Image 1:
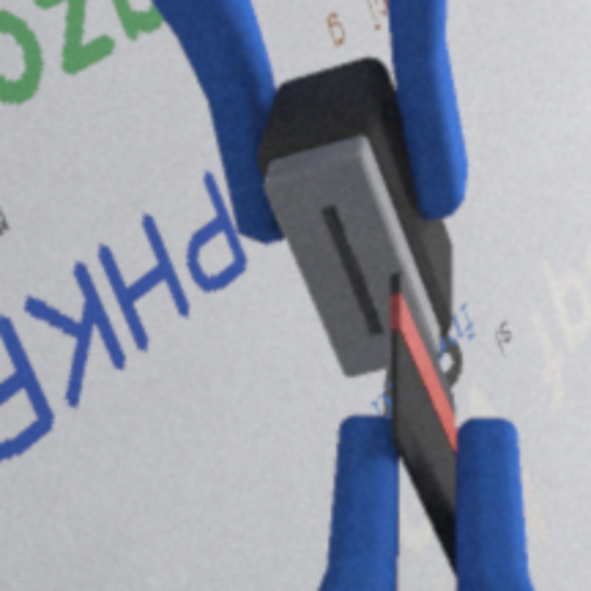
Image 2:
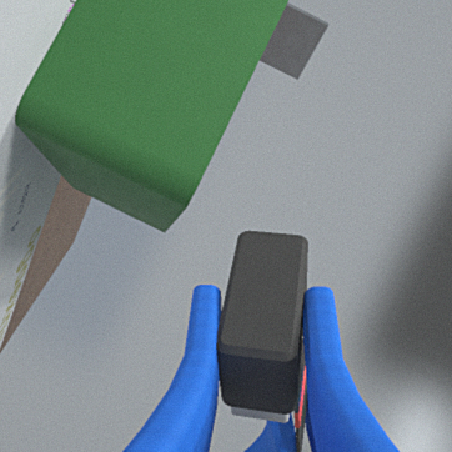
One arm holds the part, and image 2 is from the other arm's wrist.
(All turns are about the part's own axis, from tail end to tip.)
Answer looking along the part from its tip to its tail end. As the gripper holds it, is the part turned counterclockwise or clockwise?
clockwise
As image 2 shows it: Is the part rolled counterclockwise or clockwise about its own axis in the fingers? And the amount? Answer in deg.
20.0 degrees clockwise
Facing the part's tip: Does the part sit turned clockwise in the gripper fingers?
yes
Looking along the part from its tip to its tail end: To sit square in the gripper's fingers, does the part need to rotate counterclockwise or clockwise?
counterclockwise
